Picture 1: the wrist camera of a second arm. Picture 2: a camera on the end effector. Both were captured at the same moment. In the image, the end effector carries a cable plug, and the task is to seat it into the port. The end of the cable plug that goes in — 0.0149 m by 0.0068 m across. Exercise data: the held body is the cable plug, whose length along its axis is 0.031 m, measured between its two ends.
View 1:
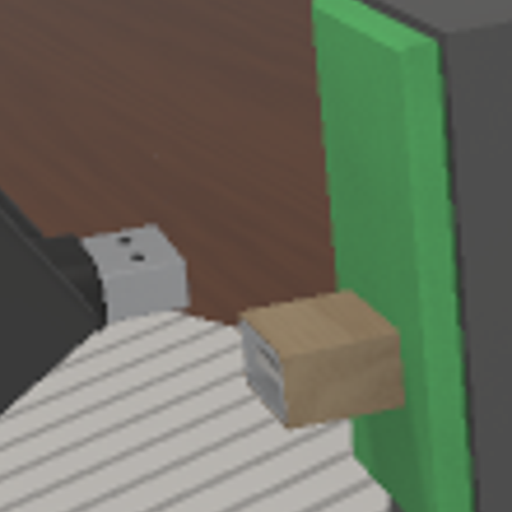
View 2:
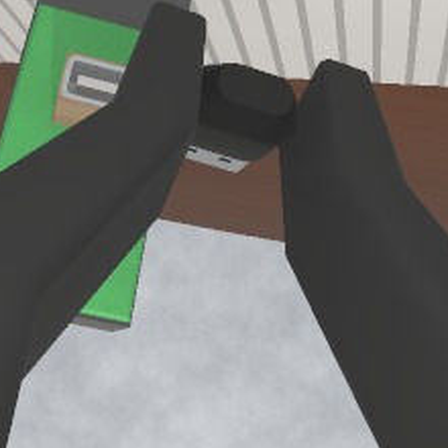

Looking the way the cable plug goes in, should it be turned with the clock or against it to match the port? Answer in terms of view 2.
Against it
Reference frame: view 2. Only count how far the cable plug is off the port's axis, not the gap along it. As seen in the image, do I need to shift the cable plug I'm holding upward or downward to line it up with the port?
upward
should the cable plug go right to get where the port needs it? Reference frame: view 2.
no
